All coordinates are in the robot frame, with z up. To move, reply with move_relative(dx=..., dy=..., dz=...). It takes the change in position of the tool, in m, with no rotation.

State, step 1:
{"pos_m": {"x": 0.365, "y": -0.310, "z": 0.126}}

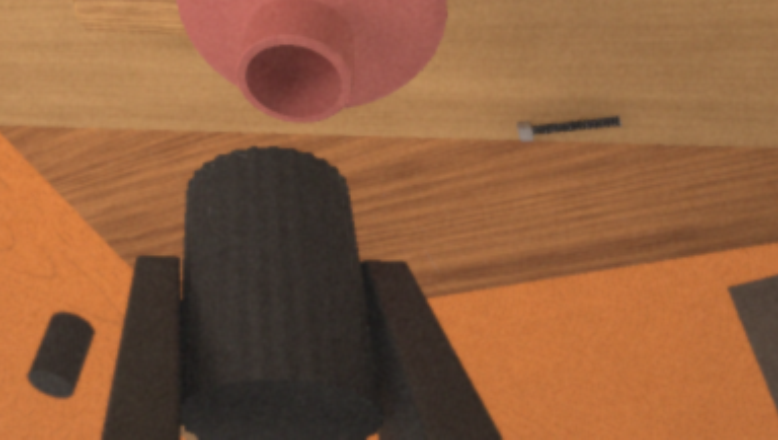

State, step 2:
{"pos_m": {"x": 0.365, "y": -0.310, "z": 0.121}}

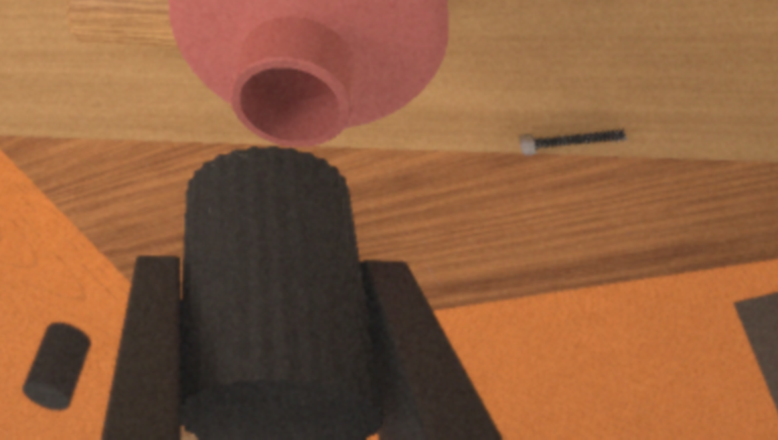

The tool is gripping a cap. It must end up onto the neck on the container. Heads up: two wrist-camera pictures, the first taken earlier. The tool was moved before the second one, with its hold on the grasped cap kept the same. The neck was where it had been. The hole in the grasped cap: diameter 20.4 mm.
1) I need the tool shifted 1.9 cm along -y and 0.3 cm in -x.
move_relative(dx=-0.003, dy=-0.019, dz=0.000)
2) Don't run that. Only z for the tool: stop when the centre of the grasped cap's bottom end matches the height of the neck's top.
move_relative(dx=0.000, dy=0.000, dz=-0.014)
